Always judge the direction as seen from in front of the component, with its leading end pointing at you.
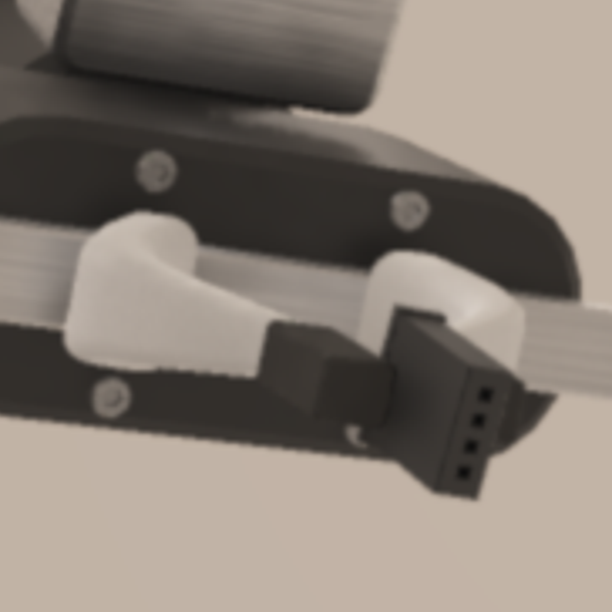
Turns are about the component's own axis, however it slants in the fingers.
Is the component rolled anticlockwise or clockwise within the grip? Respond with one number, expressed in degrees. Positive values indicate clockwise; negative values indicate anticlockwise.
3
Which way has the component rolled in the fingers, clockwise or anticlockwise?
Clockwise
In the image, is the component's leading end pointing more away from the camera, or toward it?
Toward
